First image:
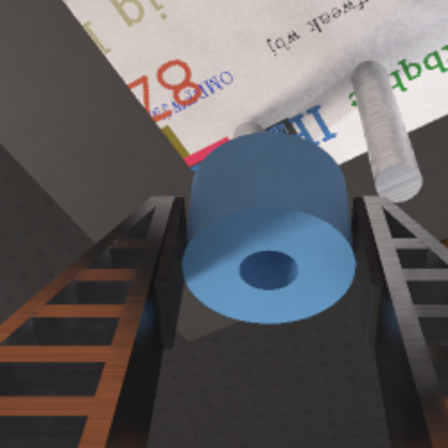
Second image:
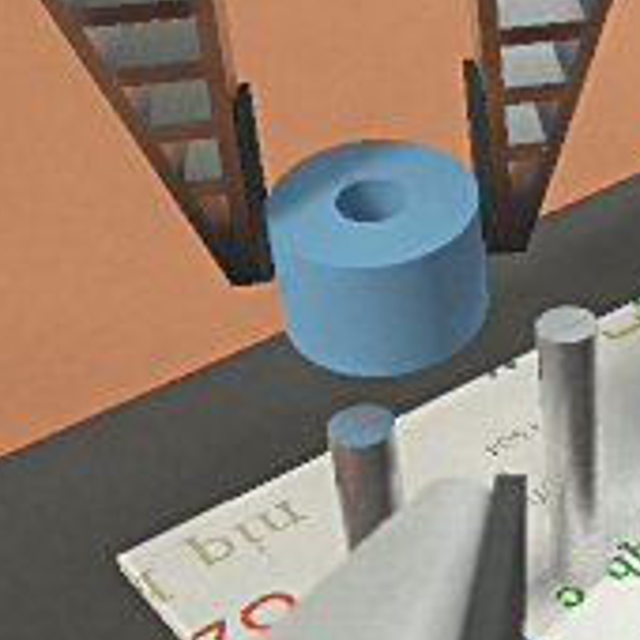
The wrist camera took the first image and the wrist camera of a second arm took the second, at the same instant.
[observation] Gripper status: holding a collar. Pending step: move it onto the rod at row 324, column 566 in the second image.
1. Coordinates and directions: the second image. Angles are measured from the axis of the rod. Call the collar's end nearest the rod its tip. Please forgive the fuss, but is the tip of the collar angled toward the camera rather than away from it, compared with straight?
No
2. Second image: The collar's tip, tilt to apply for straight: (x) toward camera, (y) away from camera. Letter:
x
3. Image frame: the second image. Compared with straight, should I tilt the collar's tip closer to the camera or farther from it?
Closer to the camera.
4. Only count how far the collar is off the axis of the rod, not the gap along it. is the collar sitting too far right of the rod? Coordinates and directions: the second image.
no
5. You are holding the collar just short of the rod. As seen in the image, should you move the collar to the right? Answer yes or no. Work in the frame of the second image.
Yes
